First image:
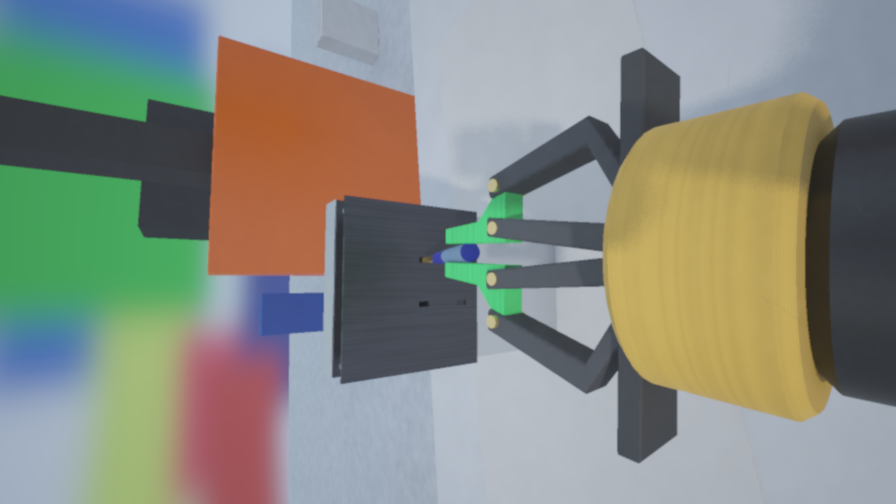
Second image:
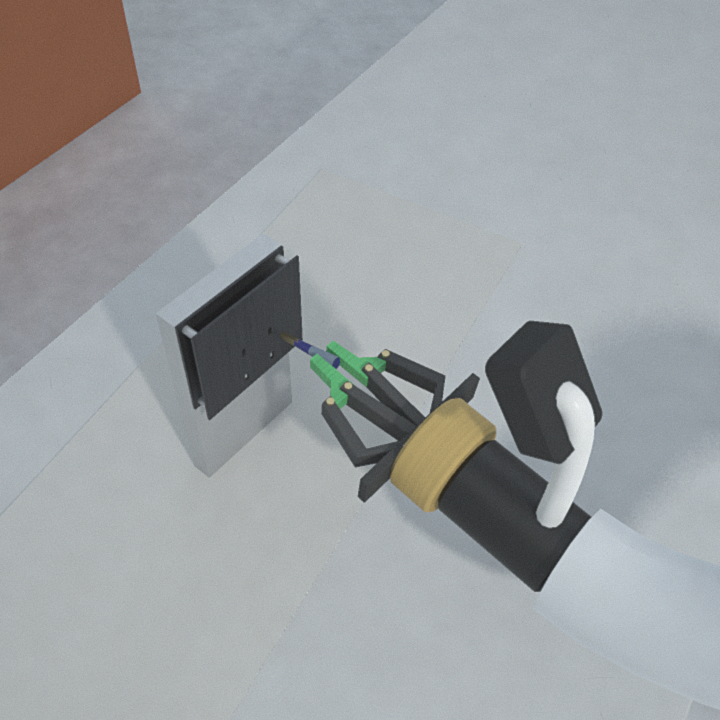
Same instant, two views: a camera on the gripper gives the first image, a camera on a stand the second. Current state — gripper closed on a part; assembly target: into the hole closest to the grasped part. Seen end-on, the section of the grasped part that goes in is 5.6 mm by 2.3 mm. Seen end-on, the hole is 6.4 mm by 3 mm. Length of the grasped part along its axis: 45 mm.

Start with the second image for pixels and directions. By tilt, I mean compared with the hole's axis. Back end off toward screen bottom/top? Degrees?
Toward screen top, 5°
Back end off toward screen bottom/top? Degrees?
Toward screen top, 5°
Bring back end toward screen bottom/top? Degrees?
Toward screen bottom, 5°
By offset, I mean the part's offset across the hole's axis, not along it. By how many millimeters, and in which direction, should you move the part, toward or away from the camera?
5.4 mm away from the camera
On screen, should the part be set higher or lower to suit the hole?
lower
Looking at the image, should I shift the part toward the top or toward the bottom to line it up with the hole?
Shift it toward the bottom of the image.
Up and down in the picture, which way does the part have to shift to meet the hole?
Down
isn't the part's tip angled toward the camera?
no
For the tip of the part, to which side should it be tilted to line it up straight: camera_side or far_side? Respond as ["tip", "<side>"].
["tip", "camera_side"]
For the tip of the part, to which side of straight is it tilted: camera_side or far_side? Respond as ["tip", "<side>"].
["tip", "far_side"]
